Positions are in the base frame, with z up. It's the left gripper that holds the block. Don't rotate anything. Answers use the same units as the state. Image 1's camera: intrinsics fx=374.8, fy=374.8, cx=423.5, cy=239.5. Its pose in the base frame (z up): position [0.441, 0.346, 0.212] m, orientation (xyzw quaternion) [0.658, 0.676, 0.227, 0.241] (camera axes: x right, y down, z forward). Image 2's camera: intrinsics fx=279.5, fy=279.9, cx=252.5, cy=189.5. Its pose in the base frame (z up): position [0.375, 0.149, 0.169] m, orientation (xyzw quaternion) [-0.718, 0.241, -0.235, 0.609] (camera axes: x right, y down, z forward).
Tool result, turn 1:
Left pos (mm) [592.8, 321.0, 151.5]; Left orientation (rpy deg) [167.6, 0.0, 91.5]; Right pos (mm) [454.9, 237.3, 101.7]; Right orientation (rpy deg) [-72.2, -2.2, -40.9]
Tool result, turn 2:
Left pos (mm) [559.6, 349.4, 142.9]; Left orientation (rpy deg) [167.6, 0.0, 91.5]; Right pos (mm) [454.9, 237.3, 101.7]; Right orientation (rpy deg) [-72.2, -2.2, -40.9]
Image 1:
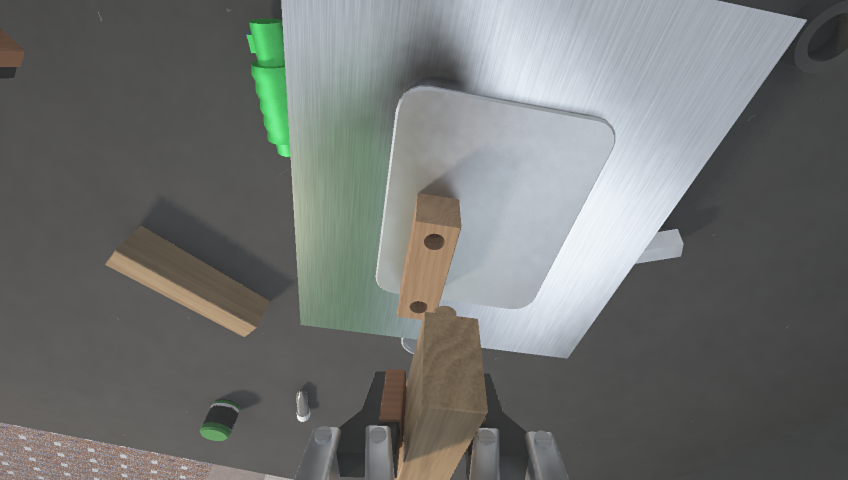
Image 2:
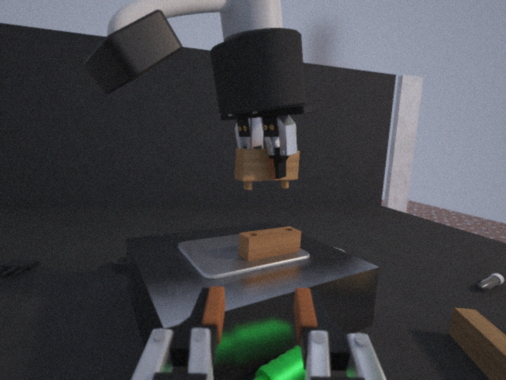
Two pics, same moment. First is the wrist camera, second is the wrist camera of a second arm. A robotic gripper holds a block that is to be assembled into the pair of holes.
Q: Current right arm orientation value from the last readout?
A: [-72.2, -2.2, -40.9]
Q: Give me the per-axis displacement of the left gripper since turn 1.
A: [-33.2, 28.4, -8.6]
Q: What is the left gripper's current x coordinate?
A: 559.6 mm
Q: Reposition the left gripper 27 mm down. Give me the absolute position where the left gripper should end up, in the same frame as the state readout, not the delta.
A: [559.6, 349.4, 115.9]
